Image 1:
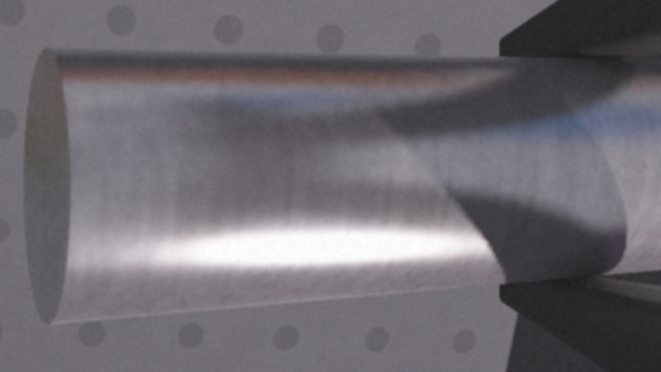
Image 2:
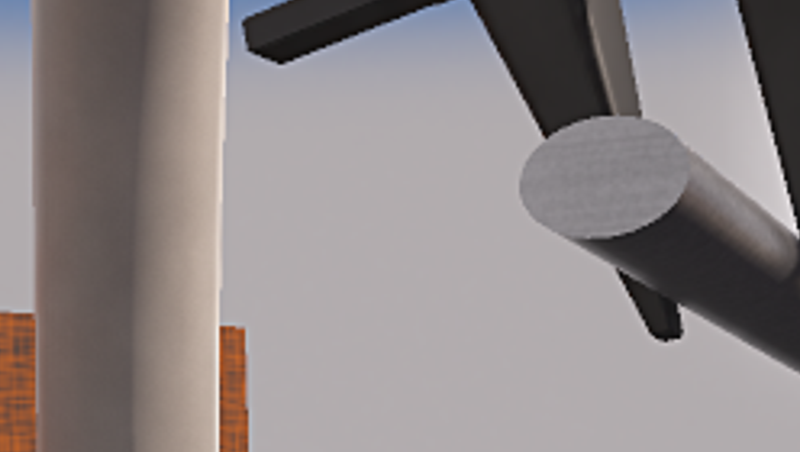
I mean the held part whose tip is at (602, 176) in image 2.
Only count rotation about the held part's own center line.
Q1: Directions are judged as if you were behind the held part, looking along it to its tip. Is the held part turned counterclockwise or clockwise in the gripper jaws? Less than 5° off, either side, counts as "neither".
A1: Counterclockwise
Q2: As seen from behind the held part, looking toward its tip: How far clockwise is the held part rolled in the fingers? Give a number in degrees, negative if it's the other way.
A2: -12
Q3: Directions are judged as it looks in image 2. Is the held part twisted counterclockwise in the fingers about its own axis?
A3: No
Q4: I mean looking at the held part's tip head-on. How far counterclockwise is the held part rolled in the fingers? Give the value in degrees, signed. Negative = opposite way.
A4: -12
